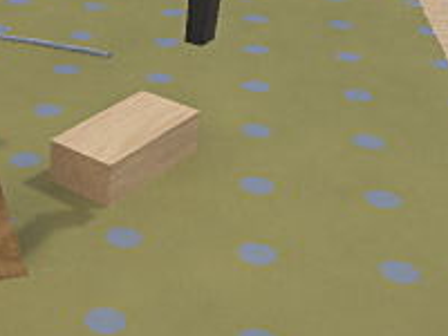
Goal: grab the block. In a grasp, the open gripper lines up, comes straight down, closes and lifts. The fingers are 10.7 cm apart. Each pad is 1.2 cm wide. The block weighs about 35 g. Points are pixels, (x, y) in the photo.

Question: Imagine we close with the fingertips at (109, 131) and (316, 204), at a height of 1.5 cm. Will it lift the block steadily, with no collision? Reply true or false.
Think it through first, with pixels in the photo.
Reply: Way in: a finger hits the block at (101, 123).
Answer: false
